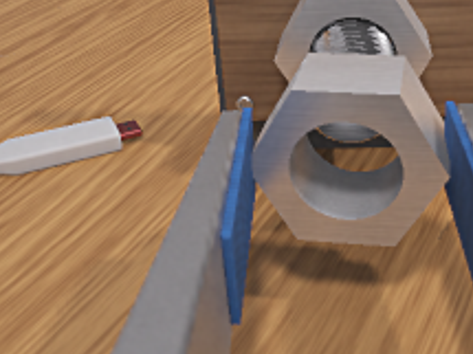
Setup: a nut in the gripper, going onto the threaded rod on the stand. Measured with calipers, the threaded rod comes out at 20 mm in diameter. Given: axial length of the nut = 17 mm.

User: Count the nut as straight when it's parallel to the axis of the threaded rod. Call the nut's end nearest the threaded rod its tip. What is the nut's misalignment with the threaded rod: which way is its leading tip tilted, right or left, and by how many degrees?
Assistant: Right, 5.9 degrees
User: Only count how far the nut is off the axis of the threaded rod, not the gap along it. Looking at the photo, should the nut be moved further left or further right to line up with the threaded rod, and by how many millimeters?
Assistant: Further left, 1.3 mm
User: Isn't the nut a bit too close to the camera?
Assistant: No
